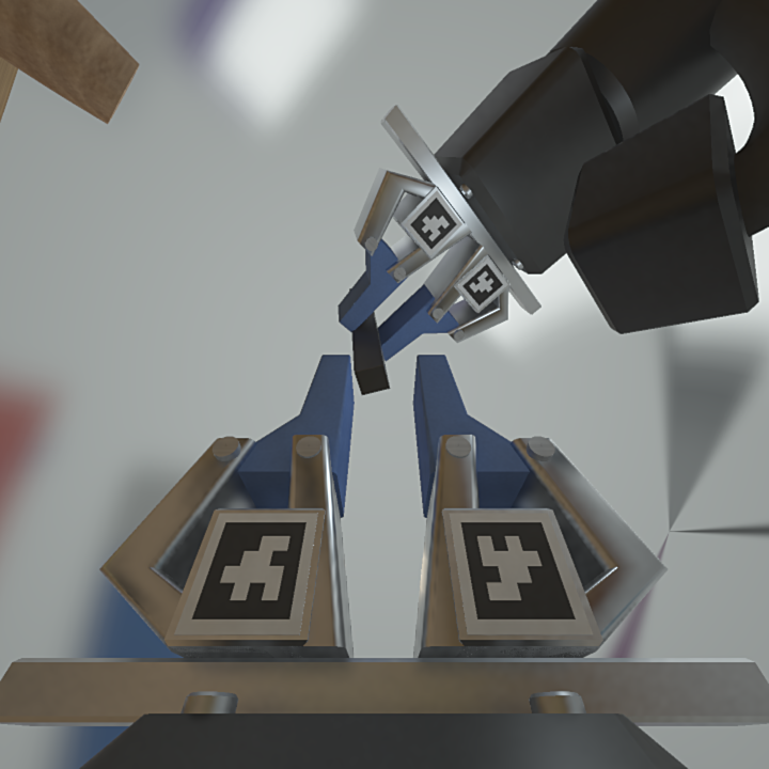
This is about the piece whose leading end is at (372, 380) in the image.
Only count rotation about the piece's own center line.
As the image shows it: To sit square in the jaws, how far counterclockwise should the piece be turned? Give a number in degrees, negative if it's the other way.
31
